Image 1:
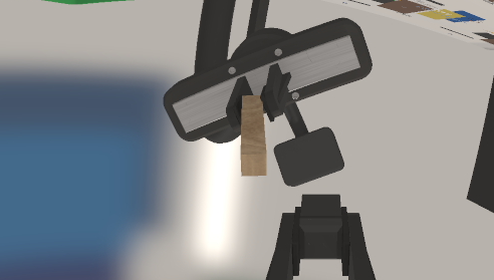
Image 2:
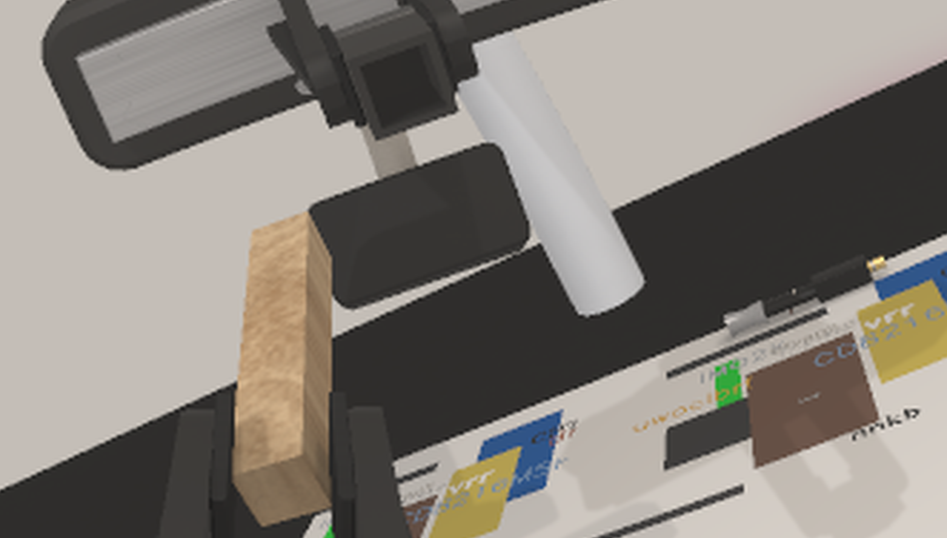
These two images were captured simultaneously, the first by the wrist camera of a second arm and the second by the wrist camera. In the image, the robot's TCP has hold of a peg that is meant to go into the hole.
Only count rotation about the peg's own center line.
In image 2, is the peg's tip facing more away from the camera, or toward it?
Away
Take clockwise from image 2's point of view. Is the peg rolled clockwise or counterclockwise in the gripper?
Counterclockwise
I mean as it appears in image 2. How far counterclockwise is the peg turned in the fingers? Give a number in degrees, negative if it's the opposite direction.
23
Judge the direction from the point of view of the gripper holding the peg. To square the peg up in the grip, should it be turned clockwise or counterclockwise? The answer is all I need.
Clockwise
